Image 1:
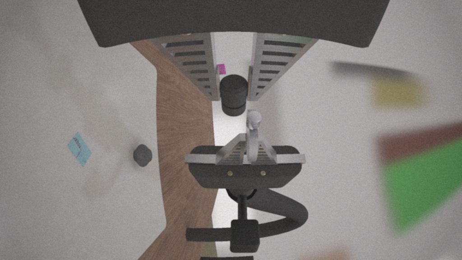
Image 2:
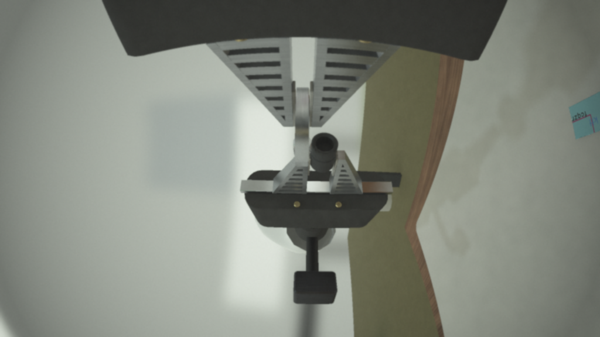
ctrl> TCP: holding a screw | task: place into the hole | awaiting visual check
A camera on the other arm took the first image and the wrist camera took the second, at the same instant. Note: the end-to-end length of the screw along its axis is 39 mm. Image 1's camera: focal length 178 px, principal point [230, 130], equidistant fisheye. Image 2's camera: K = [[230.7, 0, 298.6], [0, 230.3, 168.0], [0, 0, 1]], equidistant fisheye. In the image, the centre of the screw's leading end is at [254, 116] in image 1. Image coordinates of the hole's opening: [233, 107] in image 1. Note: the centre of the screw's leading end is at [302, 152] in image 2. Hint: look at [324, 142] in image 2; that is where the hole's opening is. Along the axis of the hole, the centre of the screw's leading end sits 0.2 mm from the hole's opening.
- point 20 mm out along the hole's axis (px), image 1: [233, 123]
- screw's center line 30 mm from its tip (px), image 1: [250, 138]
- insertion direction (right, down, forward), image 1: [-0.01, -0.51, -0.86]
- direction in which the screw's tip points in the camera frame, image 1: [-0.02, -0.52, -0.86]
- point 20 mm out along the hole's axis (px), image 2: [328, 120]
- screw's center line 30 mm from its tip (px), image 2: [302, 117]
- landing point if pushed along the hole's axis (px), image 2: [302, 152]
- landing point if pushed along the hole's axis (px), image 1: [254, 116]
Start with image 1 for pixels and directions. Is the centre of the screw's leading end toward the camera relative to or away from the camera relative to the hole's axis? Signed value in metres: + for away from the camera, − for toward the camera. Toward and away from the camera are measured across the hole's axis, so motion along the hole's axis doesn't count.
-0.006
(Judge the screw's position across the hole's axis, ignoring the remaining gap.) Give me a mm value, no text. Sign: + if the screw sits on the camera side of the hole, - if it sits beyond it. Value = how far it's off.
6
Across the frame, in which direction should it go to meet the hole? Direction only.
left
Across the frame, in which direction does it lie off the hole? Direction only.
right
